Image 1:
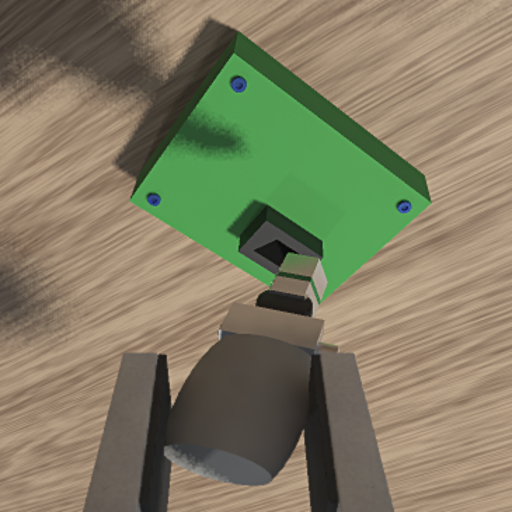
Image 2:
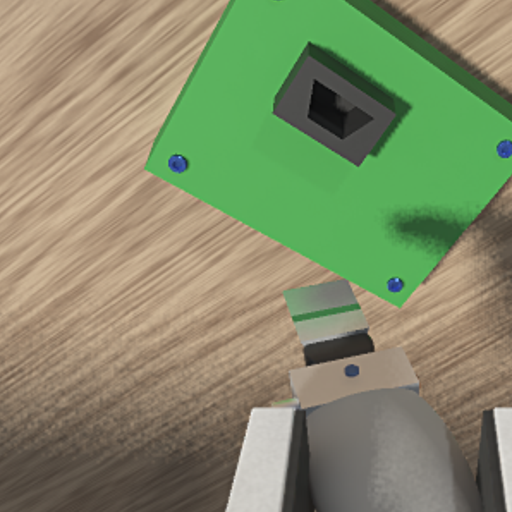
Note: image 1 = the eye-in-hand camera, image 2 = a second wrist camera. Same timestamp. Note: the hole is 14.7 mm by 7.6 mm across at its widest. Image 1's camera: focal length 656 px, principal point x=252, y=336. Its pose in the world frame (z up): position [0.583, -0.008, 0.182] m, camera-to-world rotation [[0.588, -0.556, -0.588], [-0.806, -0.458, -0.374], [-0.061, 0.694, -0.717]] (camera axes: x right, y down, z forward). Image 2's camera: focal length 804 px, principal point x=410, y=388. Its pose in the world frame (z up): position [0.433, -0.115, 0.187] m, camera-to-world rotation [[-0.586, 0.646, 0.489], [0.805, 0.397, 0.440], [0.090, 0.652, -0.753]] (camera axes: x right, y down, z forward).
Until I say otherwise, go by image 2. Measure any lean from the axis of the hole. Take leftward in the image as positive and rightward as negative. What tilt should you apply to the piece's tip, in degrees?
-14°
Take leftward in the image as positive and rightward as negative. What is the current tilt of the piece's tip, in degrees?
14°
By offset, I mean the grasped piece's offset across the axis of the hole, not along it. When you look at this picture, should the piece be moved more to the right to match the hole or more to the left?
right
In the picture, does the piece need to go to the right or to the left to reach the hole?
It needs to go to the right.
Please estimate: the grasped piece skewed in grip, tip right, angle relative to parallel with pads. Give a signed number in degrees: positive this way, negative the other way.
-18
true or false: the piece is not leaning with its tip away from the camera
true
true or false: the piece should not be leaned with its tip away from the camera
false
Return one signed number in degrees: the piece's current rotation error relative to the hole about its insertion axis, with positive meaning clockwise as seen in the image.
-36
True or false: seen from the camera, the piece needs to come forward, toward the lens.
True
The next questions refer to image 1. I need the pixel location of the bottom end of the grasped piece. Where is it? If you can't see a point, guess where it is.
x=303, y=265
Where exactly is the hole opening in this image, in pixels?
x=280, y=254
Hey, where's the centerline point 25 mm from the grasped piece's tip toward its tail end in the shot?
x=274, y=330
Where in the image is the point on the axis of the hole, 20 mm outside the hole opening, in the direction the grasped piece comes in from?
x=278, y=298
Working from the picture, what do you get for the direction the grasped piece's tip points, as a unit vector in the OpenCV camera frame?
[0.29, -0.62, 0.72]
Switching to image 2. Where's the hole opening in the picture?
x=334, y=114
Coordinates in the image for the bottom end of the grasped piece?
x=315, y=297
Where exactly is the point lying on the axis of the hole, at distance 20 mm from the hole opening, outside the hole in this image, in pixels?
x=337, y=156
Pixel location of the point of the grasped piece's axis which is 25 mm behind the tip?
x=350, y=382
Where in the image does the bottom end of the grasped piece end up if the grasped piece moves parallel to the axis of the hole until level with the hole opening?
x=315, y=212
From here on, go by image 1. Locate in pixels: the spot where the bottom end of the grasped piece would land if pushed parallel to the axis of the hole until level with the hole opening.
x=303, y=190
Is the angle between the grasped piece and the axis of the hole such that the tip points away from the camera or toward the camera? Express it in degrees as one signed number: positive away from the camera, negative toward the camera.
3
